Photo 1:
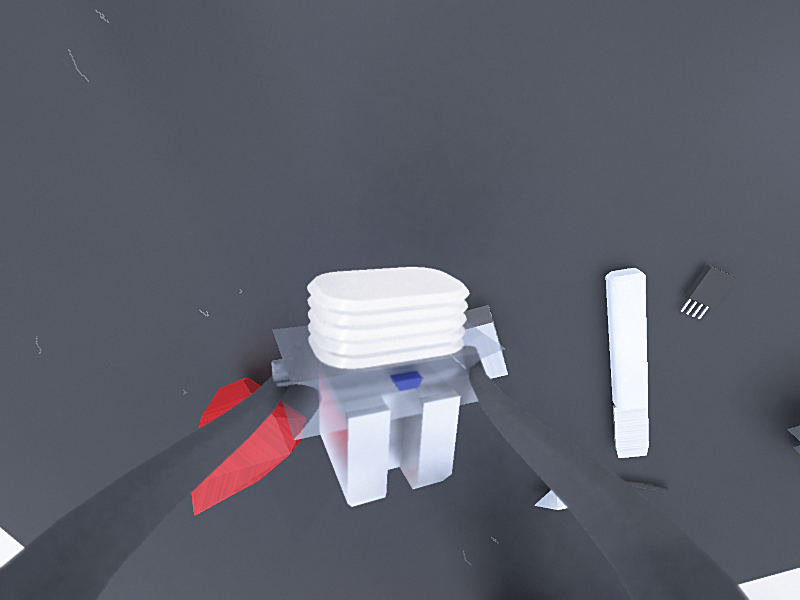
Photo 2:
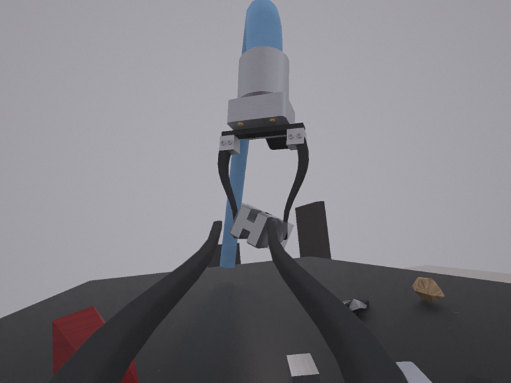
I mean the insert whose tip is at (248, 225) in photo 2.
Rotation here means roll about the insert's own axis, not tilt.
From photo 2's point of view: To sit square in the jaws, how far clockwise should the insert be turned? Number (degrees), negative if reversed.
-23

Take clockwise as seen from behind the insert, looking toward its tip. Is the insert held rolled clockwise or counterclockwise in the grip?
counterclockwise

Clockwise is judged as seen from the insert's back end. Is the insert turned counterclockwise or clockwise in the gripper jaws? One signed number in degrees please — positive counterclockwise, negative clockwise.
23

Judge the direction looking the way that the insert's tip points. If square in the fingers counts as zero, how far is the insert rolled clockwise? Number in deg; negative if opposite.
-23
